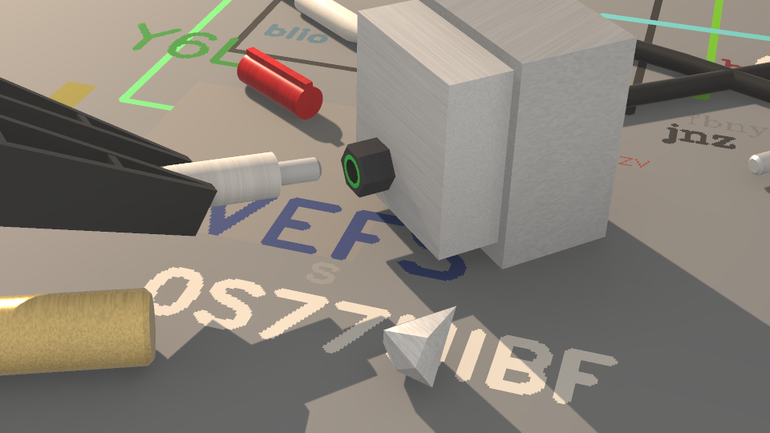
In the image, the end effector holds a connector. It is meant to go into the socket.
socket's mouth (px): [352, 171]
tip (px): [318, 168]
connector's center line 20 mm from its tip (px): [235, 180]
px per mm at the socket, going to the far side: 1.6
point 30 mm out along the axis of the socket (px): [234, 201]
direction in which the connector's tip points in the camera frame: [0.91, -0.15, 0.39]
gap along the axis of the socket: 9.7 mm
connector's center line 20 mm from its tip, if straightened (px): [238, 188]
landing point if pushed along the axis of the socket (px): [355, 158]

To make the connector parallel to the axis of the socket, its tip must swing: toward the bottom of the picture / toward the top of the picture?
up

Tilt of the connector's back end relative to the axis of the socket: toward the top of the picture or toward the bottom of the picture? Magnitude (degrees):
up, 6 degrees

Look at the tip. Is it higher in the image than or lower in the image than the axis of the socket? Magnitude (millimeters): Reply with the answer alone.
higher, 2.7 mm

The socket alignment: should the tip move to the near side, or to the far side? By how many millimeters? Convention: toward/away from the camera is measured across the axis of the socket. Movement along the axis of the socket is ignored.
far side, 4.2 mm
